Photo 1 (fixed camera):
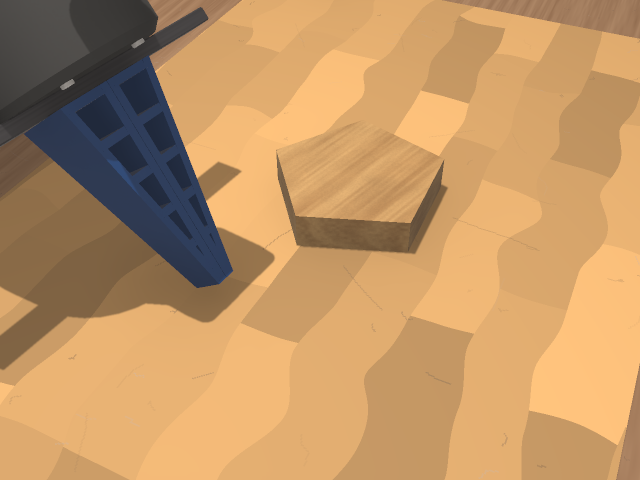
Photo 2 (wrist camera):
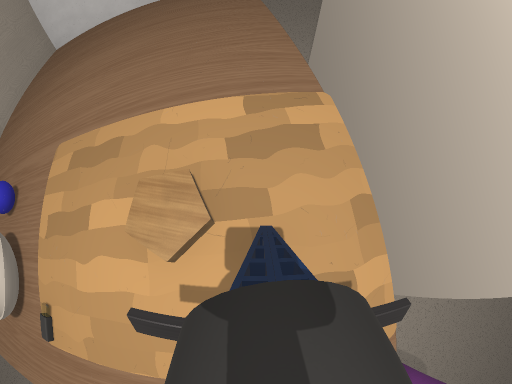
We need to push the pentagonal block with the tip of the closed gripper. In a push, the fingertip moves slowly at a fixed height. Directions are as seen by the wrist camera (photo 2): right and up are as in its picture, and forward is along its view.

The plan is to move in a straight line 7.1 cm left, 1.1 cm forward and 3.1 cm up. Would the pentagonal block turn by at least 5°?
Yes.
